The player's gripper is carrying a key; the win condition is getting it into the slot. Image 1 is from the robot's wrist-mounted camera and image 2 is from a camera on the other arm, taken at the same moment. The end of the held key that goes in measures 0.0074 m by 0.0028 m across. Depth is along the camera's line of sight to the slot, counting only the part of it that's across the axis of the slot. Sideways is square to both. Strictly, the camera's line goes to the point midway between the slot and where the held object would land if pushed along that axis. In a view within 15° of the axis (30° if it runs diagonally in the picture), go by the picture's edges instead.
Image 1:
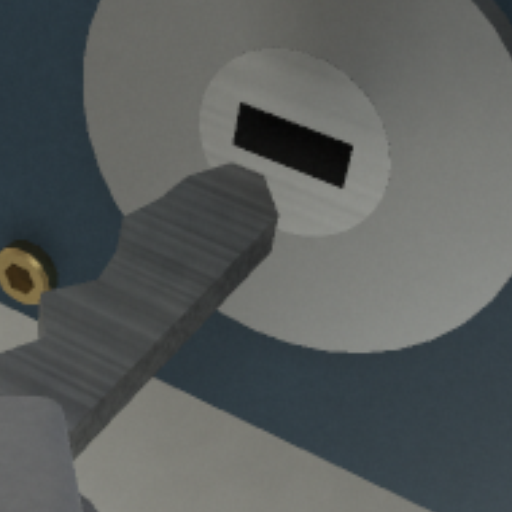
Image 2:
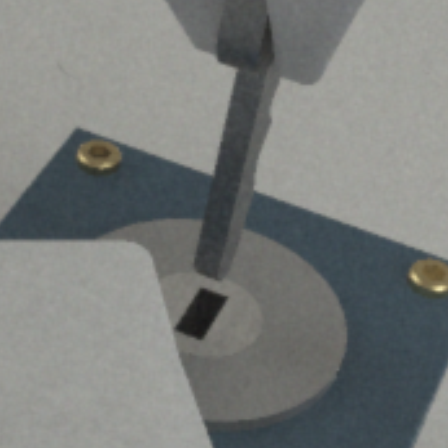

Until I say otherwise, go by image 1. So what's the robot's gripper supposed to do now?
It's lined up and straight, so guide it straight in.
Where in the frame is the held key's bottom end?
(244, 187)
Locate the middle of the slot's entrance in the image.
(291, 144)
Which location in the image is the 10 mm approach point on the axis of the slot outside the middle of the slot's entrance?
(214, 221)
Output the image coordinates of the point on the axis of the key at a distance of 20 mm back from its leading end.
(67, 361)
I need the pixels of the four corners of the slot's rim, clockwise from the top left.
(240, 101), (354, 145), (343, 188), (232, 144)
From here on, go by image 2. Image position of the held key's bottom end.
(213, 271)
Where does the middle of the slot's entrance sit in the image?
(201, 313)
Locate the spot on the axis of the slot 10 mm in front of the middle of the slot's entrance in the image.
(217, 243)
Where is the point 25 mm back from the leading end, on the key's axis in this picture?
(261, 70)
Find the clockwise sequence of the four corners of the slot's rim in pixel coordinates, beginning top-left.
(200, 286), (229, 297), (202, 341), (173, 330)
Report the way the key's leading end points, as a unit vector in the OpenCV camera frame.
[-0.06, 0.63, 0.78]
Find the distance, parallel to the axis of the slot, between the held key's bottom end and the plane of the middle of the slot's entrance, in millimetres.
6.0 mm
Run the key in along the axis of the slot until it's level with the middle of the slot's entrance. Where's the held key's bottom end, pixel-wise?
(203, 313)
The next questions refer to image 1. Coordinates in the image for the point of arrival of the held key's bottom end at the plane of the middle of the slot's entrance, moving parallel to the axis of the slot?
(289, 141)
